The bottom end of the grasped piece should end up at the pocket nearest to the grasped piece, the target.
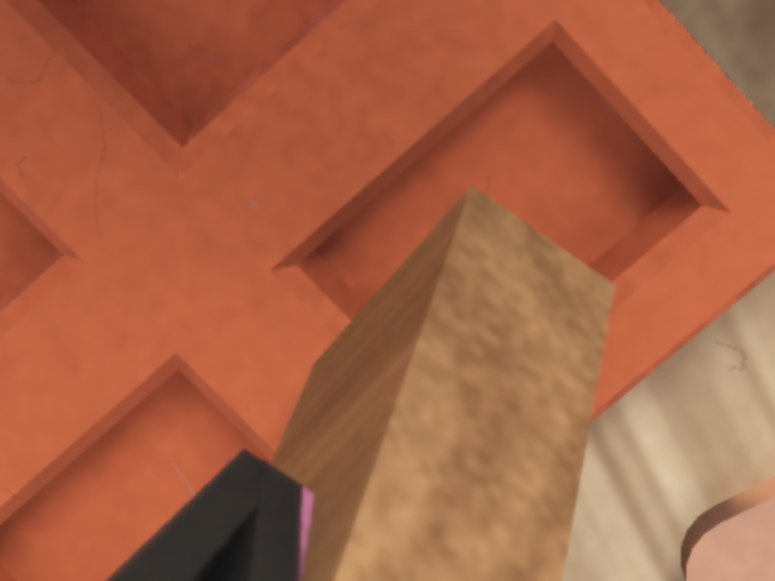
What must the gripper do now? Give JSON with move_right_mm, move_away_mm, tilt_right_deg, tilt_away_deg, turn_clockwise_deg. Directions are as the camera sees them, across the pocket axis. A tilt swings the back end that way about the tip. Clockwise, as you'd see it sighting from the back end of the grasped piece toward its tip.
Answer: {"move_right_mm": 3.5, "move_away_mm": -2.7, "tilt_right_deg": 14, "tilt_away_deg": -15, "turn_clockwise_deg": 12}
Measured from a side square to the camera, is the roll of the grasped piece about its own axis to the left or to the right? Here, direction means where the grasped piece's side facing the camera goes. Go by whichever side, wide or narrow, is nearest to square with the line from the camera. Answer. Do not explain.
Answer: right
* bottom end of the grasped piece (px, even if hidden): (460, 318)
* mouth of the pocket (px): (499, 241)
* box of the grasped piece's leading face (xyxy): [332, 193, 598, 431]
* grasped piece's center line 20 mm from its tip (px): (397, 518)
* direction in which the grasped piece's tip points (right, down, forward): [0.22, -0.46, 0.86]
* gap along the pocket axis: 0.82 cm
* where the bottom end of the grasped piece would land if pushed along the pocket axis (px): (458, 278)
